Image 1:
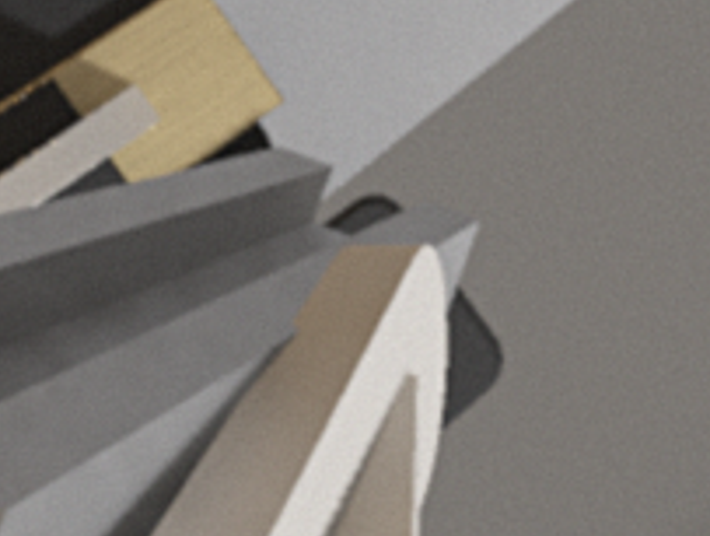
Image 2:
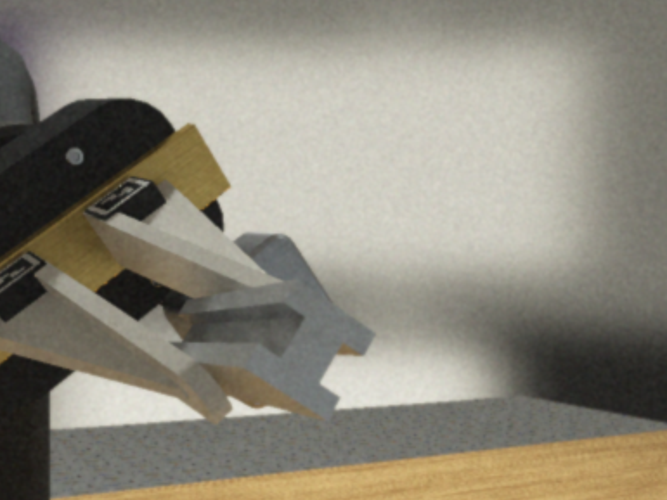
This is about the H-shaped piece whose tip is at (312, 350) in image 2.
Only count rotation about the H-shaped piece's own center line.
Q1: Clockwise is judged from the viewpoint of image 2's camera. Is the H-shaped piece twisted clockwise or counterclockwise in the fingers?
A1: Counterclockwise
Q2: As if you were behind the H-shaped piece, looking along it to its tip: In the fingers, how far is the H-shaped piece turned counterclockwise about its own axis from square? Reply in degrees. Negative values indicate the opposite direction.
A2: -19
